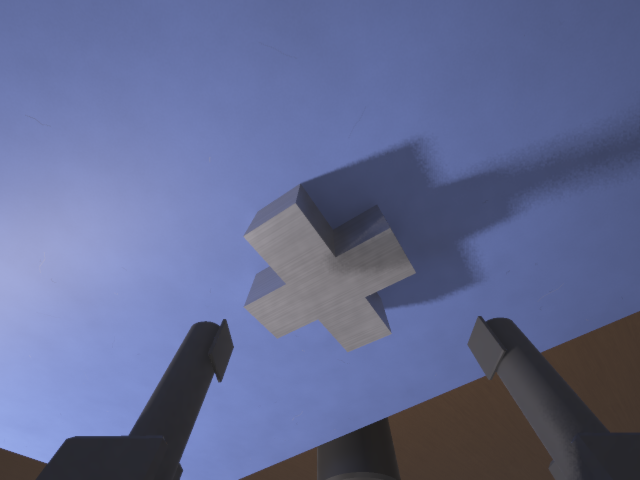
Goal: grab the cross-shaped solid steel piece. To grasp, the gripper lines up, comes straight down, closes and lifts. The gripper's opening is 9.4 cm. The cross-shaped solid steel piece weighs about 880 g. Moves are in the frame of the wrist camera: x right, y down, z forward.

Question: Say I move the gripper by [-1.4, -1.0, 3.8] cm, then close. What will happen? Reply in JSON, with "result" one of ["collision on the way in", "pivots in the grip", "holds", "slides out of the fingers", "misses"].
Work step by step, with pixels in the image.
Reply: Open fingertips: [230, 288] and [403, 286]
Their height above the table: 1.7 cm
Way in: clear.
The fingers overlap it by 1.2 cm from their tips.
Width at the pads: 6.7 cm
Once gripped, the pads press on it about 15° from head-on.
Weight: about 880 g
Center of mass: [325, 273], 0.9 cm horizontally from the middle of where it's gripped
The pads can hold that.
Answer: {"result": "holds"}

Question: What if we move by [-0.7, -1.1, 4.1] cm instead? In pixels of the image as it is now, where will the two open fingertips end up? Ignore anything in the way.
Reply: [244, 285] and [413, 283]

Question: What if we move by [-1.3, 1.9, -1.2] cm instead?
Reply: [181, 401] and [455, 398]
